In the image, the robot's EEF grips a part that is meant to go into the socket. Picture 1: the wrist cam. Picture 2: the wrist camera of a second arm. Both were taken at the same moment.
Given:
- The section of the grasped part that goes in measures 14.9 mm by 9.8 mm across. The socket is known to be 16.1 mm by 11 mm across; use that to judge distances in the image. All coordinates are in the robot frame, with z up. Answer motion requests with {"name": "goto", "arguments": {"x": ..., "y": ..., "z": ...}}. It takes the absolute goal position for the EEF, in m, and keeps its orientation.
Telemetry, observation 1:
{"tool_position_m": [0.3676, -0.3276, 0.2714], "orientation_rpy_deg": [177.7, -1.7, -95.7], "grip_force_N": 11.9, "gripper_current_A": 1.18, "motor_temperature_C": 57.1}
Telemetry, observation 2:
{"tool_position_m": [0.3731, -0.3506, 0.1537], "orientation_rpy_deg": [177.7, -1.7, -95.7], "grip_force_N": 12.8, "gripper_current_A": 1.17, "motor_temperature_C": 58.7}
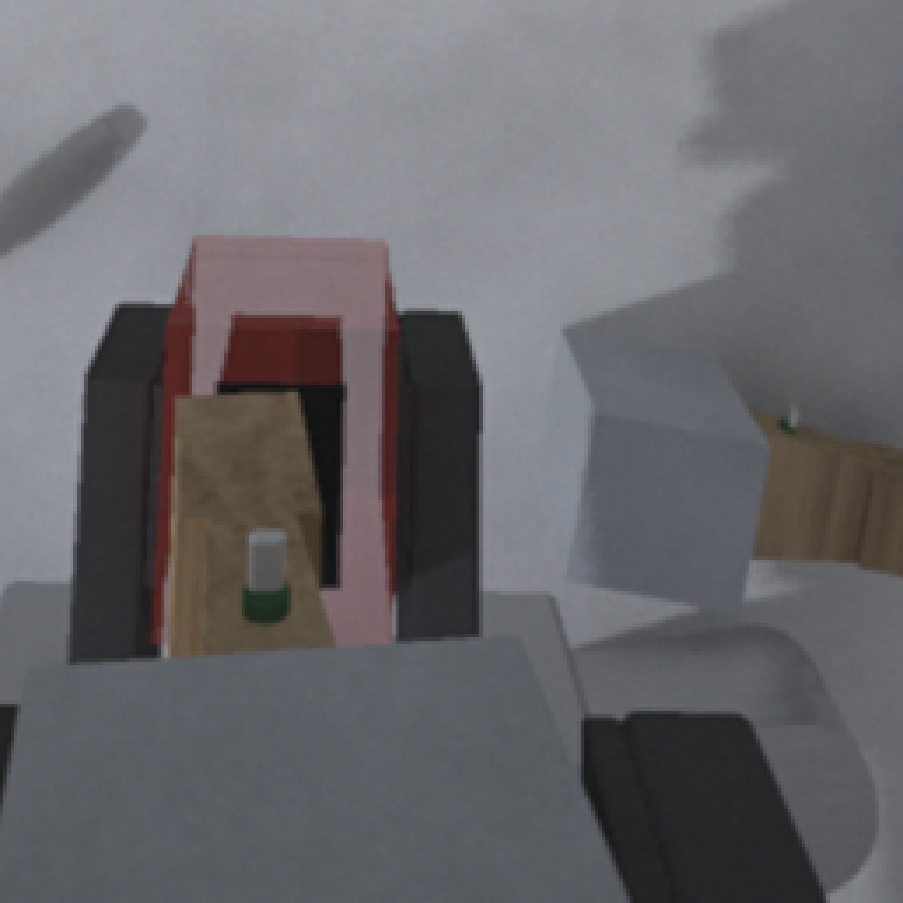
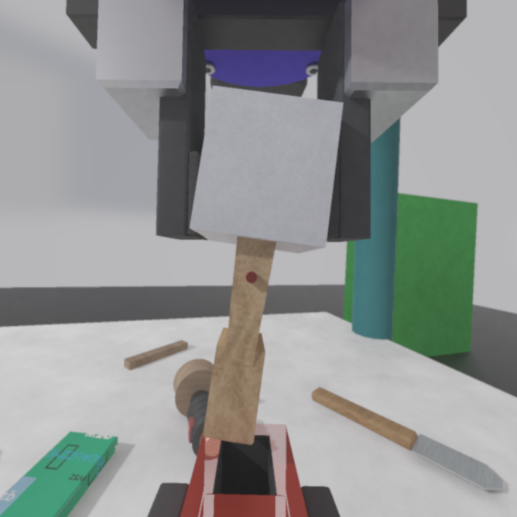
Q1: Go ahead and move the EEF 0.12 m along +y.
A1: {"name": "goto", "arguments": {"x": 0.3731, "y": -0.2306, "z": 0.1537}}
